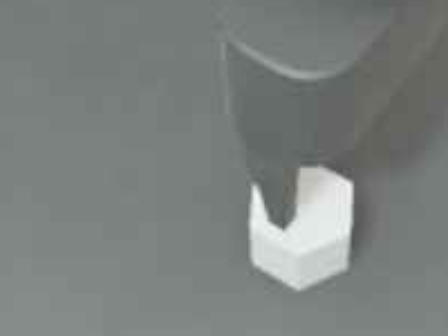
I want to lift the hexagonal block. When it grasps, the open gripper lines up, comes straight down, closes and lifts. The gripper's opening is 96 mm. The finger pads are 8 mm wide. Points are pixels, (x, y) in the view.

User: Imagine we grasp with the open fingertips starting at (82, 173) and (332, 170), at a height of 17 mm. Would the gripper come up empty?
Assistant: Yes.
